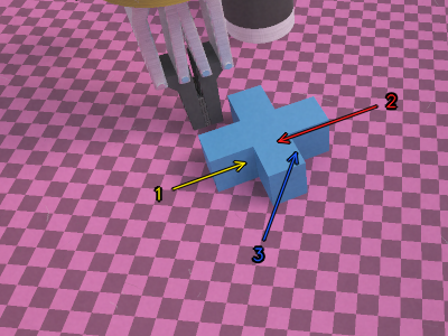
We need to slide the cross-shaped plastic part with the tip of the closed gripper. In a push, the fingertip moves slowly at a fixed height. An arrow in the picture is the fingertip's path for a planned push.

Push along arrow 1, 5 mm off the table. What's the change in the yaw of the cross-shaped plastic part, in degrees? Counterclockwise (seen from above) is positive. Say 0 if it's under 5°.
0
